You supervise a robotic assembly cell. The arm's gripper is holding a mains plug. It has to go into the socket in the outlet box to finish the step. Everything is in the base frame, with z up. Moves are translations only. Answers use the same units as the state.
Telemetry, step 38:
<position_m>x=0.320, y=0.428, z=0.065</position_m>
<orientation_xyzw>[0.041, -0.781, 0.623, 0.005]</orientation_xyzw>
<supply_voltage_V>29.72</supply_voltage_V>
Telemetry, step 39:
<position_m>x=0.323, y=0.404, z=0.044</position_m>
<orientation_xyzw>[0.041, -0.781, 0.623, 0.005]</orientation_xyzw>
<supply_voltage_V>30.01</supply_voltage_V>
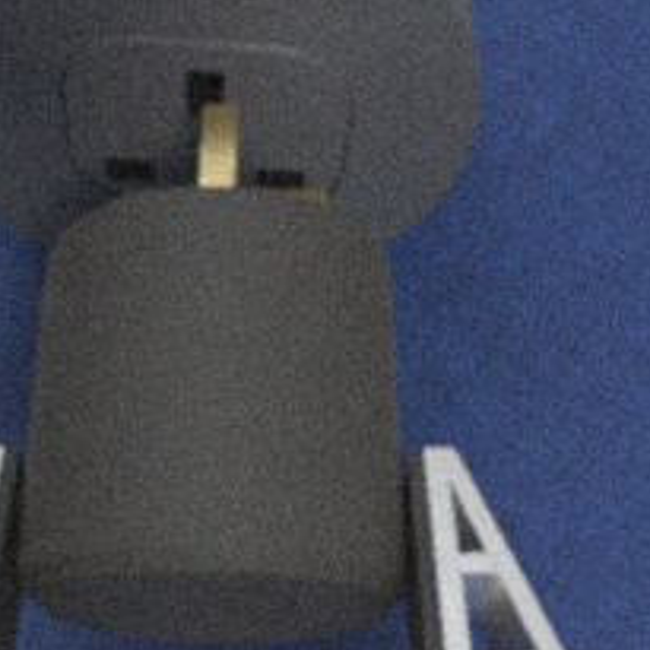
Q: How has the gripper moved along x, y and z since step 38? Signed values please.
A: x=0.003, y=-0.024, z=-0.021

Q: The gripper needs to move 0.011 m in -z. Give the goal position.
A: x=0.323, y=0.404, z=0.033

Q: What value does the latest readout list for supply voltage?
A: 30.01 V
